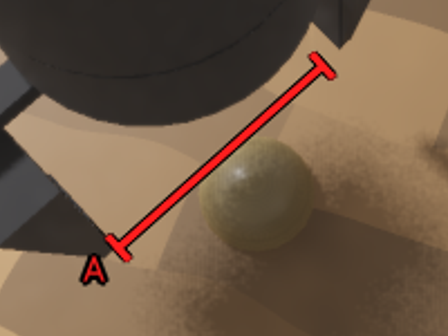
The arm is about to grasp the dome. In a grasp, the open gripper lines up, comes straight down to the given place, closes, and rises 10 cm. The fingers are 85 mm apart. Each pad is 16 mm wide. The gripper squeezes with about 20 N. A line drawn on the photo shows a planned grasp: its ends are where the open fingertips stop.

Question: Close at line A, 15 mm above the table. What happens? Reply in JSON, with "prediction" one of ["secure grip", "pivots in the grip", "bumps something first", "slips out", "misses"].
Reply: {"prediction": "slips out"}
